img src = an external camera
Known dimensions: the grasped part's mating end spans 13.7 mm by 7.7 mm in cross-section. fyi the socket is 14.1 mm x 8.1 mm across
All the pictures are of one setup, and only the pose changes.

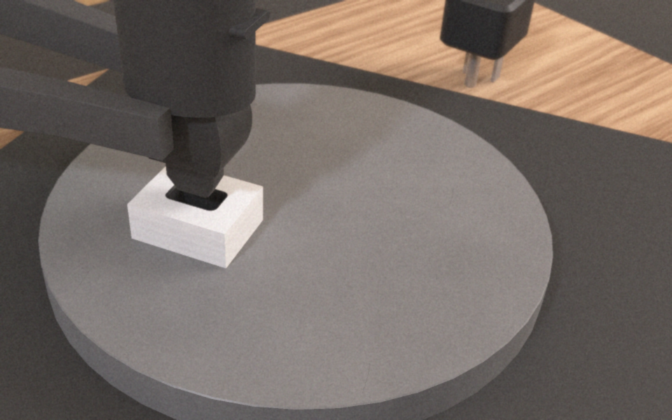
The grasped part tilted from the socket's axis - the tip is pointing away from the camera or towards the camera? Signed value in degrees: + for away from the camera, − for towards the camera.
0
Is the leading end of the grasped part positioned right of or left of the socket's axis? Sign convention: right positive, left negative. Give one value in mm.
0
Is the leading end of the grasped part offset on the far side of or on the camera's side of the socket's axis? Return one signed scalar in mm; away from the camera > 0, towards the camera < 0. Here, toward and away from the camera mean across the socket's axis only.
0
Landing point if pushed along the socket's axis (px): [196, 195]

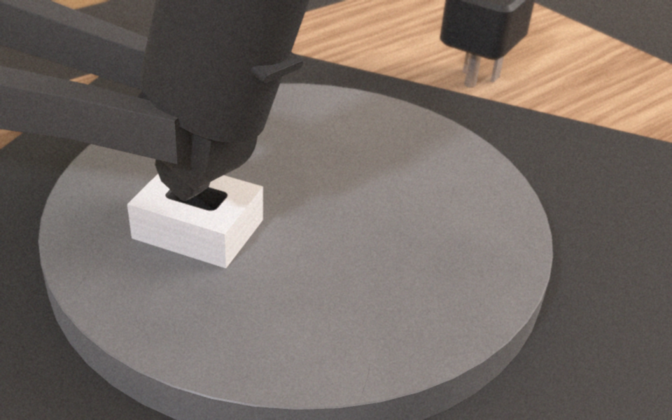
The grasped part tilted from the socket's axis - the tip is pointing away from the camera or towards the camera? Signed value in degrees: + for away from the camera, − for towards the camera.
+9
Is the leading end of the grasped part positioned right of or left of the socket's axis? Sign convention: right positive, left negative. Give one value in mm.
-4
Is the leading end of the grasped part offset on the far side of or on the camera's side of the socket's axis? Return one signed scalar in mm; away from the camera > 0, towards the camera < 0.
-4
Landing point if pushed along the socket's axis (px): [180, 205]
